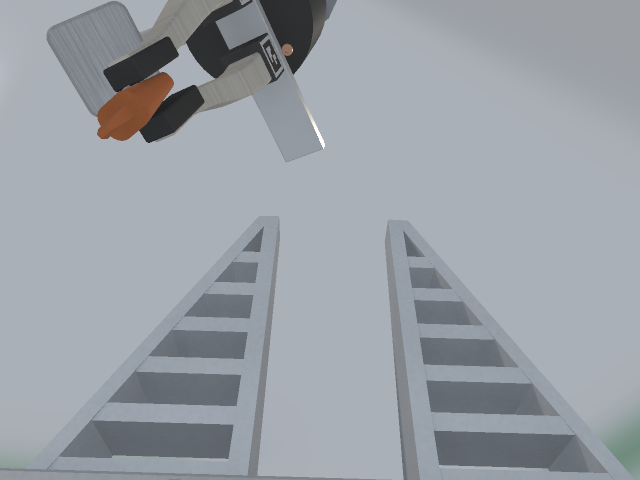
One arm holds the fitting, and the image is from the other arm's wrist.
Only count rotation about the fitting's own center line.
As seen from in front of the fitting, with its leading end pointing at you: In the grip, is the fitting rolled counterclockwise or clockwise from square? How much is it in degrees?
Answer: counterclockwise, 13 degrees
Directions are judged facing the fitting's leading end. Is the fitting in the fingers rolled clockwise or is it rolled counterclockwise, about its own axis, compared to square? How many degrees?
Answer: counterclockwise, 13 degrees
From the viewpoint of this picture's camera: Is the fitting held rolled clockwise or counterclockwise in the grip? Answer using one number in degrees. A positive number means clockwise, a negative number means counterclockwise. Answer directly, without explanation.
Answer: -13
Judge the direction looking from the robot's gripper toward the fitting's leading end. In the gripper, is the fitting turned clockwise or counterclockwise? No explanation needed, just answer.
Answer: clockwise
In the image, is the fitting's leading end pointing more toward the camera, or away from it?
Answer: toward
